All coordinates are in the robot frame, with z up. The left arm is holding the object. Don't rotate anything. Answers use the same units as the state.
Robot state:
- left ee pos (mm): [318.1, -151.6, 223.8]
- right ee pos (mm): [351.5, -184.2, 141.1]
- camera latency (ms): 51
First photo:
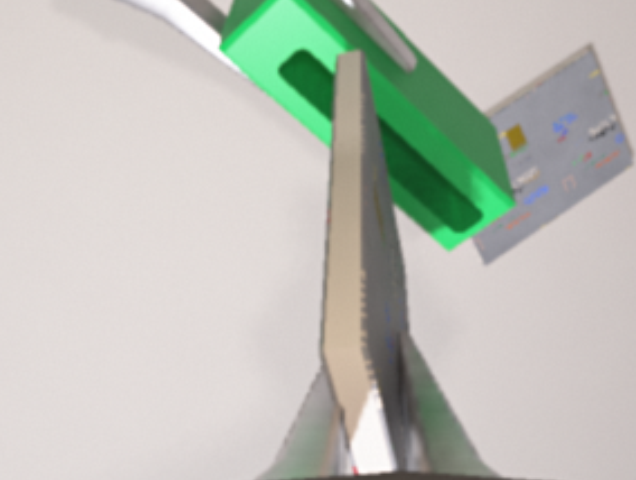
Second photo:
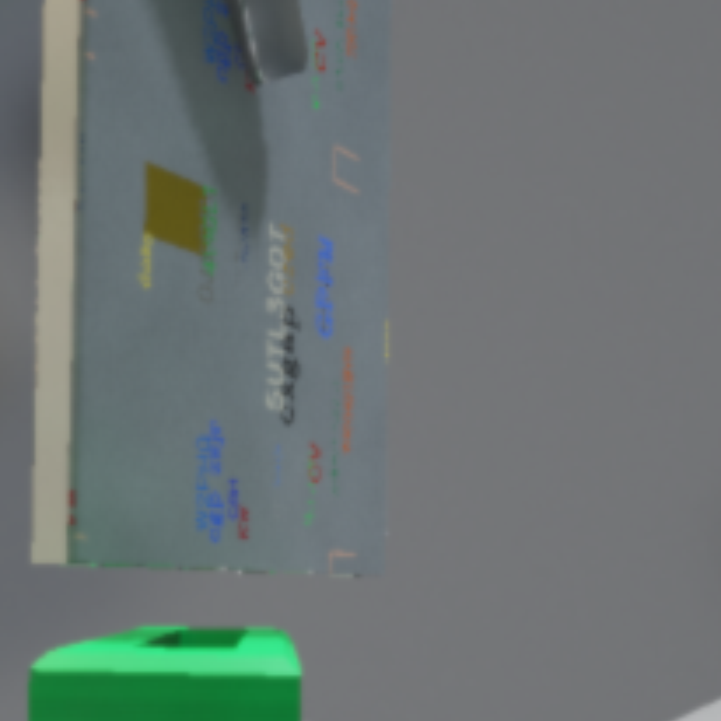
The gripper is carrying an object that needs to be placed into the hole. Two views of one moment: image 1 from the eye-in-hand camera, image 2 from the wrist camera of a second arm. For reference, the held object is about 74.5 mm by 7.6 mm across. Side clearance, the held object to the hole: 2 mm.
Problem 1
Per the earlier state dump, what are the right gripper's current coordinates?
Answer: [351.5, -184.2, 141.1]
